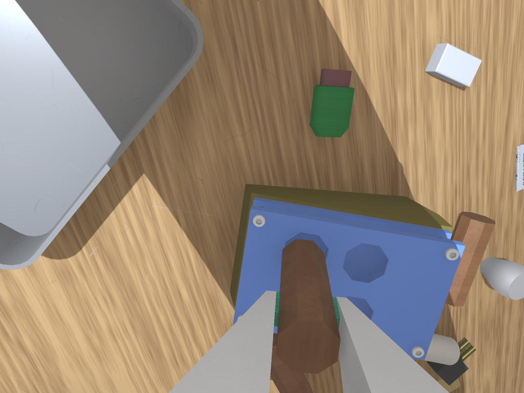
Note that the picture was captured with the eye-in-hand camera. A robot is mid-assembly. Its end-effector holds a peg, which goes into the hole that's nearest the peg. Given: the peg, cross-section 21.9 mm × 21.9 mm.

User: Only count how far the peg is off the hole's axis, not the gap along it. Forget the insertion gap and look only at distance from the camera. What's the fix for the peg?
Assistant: Move it toward the camera.
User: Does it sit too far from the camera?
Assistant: Yes.
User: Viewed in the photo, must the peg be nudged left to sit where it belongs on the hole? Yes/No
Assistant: No
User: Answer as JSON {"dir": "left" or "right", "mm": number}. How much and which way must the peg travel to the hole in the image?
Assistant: {"dir": "right", "mm": 2.0}
